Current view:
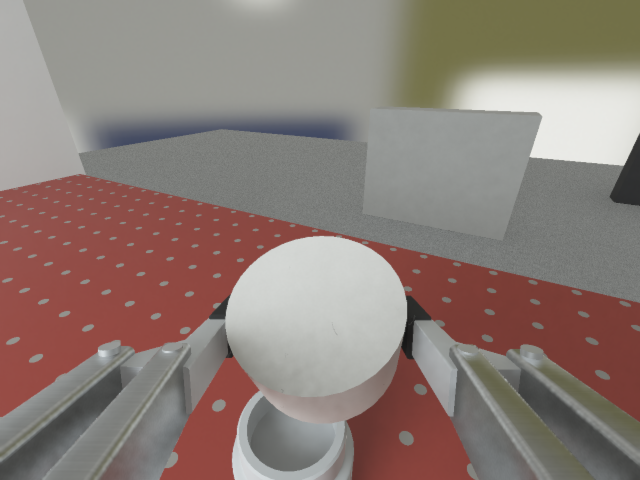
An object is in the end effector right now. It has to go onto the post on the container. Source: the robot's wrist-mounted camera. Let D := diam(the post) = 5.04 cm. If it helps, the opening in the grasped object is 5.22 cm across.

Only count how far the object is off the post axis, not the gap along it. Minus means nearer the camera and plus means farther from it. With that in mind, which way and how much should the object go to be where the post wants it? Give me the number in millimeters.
+2 mm
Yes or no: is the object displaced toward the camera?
Yes
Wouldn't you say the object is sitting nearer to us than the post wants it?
Yes
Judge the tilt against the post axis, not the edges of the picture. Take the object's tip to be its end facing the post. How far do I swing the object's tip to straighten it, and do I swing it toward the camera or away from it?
20°, toward the camera
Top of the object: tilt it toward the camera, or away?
Away
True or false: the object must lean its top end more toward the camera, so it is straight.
False
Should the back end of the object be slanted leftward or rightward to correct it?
It should be slanted rightward.
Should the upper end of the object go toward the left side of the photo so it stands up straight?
No
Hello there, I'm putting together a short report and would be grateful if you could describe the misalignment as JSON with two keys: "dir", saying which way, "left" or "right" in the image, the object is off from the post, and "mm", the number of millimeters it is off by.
{"dir": "right", "mm": 14}
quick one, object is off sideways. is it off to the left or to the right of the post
to the right
